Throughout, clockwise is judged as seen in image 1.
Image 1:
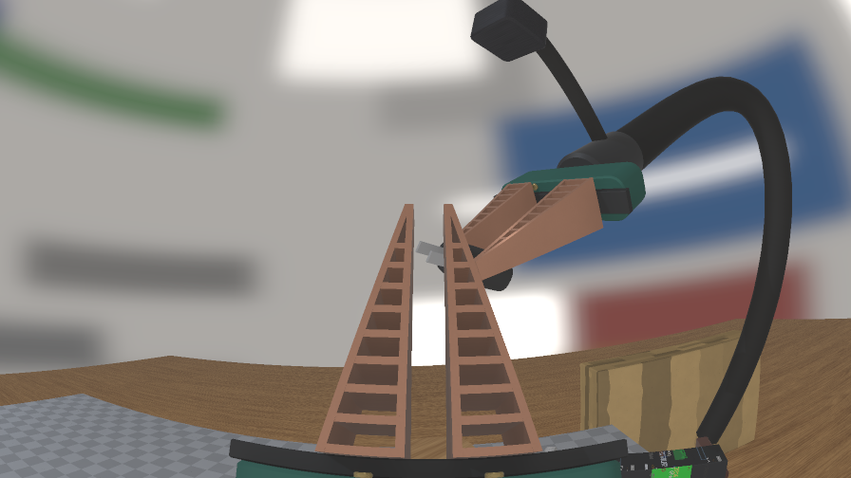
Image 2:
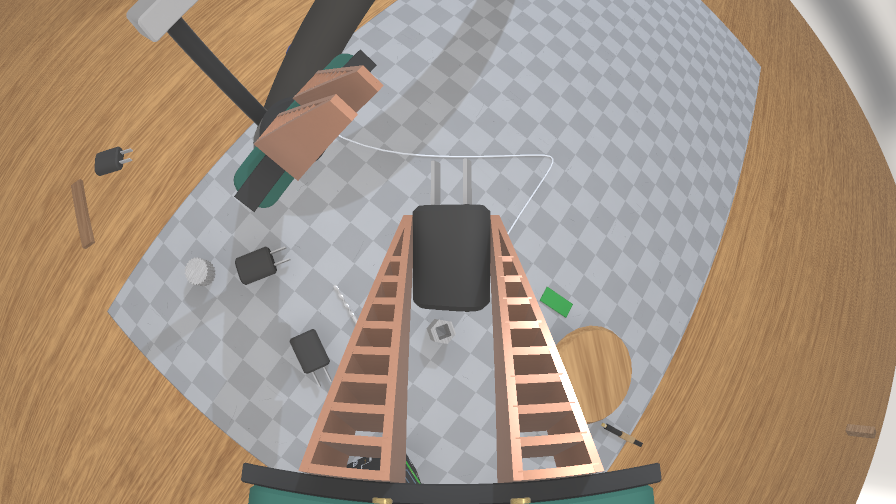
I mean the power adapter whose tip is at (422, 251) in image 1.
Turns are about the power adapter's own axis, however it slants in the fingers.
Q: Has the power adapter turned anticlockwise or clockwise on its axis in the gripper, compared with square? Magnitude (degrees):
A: clockwise, 19°

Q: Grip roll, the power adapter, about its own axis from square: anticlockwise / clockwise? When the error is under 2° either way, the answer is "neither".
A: clockwise
